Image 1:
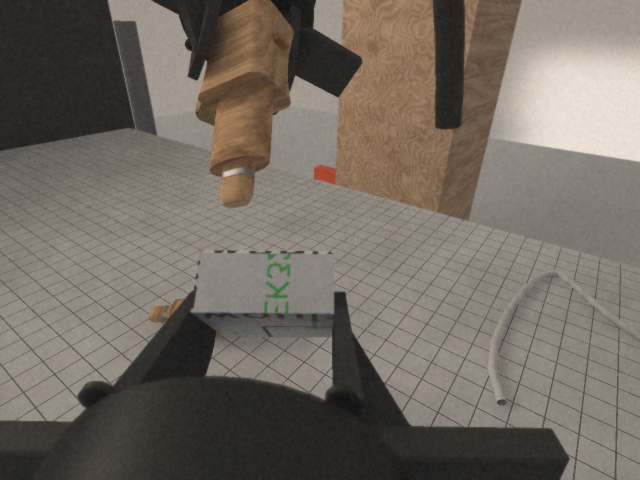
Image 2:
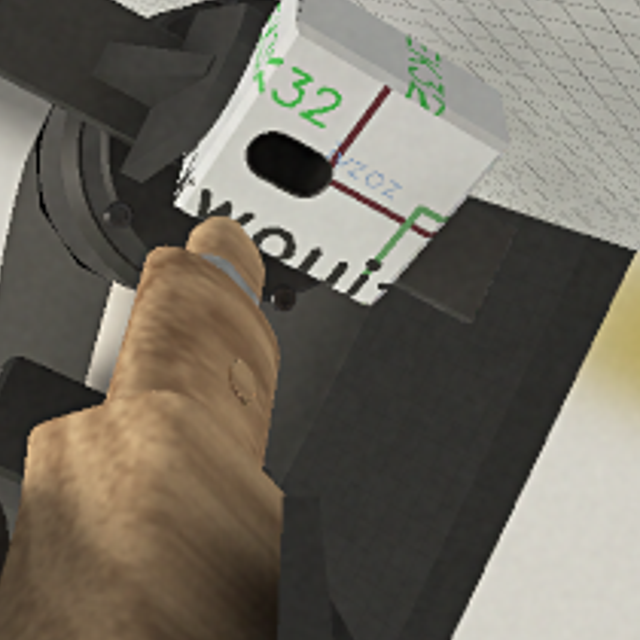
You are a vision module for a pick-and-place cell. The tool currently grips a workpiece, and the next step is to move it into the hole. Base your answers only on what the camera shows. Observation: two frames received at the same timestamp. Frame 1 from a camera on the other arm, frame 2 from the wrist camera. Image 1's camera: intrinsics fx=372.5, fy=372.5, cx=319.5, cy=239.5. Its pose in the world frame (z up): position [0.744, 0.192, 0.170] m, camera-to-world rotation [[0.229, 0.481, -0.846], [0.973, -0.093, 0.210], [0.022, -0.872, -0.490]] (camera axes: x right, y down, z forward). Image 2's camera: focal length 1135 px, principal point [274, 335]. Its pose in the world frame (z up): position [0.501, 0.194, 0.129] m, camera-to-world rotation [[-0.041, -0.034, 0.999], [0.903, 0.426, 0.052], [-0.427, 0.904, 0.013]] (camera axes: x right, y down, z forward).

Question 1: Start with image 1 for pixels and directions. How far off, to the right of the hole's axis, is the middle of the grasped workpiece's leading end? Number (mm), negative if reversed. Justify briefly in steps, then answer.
Tip at [235, 203], hole at [250, 269]
Gap along the axis ≈ 20.2 mm
Pushed straight in, it lands at [228, 266]
Its miss has a component of 22.5 px left
Scale that way ≈ 3.61 px/mm
Offset = 22.5 / 3.61 = 6.2 mm
Final answer: -6.2
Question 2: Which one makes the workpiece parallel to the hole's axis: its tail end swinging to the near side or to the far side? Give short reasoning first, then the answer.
Tip at [235, 203]
50 mm back along its center line: [247, 67]
If it were straight, that would be at [250, 81]
The difference has a component of 15.1 px to the near side
At about 2.27 px/mm, that's 15.1 / 2.27 = 6.7 mm
Its tail end leans asin(6.7 / 50) = 8° that way, so its tip points to the far side
Final answer: far side
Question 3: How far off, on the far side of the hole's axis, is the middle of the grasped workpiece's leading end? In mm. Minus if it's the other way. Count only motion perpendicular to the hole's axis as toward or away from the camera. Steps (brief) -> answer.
Image 1: tip at [235, 203], hole at [250, 269]
Image 2: tip at [230, 242], hole at [289, 165]
Let g be the gap along the axis, d the offset away from image 1's camera, and s the offset to the right in image 1
s ≈ -6.3 mm
In image 1 it looks 19.3 mm out along the axis: 0.94 g - 0.33 d - 0.01 s = 19.3
In image 2 it looks 9.7 mm out along the axis: 0.53 g - 0.83 d + 0.2 s = 9.7
Solving: g = 20.4 mm, d = -0.2 mm
Final answer: -0.2
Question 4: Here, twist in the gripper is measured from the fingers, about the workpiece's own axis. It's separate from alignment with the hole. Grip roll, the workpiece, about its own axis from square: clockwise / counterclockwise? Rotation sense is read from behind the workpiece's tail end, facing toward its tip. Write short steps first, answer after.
Across its tip, its midline runs from [225, 206] to [246, 201]
Square in the fingers, that would run from [231, 208] to [240, 199]
So it's rolled about 29° counterclockwise
Final answer: counterclockwise
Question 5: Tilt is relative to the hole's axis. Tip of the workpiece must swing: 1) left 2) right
1
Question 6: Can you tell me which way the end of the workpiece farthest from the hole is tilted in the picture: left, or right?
Left
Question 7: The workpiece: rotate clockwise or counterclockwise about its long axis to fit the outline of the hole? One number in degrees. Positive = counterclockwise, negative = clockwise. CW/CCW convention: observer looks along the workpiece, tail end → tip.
29
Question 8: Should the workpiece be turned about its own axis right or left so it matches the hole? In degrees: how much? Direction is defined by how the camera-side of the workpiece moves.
29° right
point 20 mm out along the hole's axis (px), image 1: [256, 207]
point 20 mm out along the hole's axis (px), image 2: [281, 253]
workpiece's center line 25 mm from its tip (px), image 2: [195, 402]
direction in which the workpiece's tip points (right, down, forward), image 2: [0.12, -0.73, 0.68]
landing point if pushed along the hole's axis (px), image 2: [244, 154]
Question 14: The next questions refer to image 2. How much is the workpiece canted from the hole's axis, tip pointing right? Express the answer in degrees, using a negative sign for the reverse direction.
3
